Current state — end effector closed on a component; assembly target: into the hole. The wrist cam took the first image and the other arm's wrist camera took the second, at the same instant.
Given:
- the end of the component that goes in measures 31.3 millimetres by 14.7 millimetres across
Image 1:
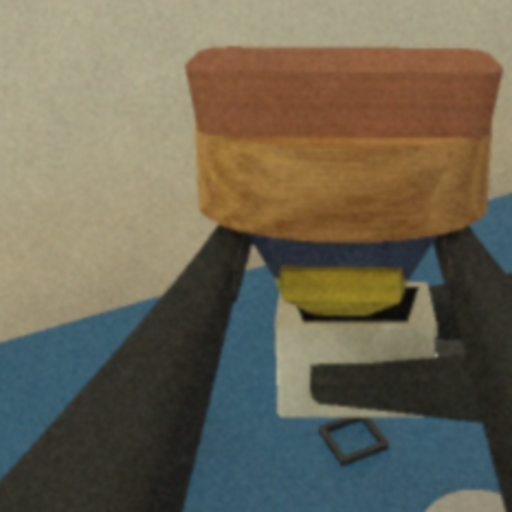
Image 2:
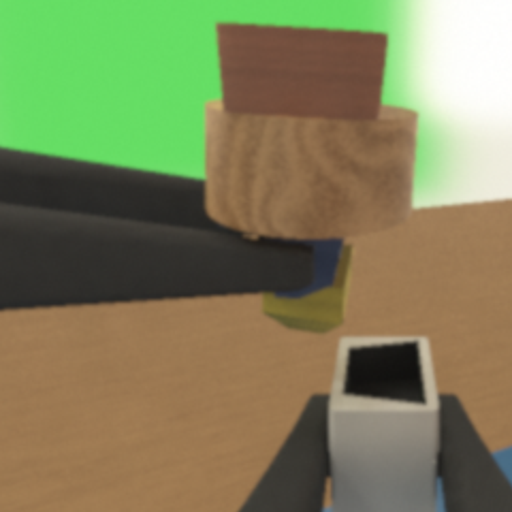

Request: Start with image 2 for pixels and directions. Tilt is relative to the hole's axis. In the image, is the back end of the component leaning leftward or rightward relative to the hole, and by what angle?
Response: Rightward, 3.3°
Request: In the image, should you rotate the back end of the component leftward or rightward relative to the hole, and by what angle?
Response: Leftward, 3.3°
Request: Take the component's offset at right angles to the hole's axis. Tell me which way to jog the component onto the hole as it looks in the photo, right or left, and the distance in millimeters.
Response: Right, 14 millimeters
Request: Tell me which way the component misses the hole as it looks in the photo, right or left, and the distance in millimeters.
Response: Left, 14 millimeters
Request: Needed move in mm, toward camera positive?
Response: 4 mm
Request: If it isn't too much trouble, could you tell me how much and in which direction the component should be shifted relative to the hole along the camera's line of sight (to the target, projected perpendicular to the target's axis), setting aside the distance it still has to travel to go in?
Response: 4 mm toward the camera
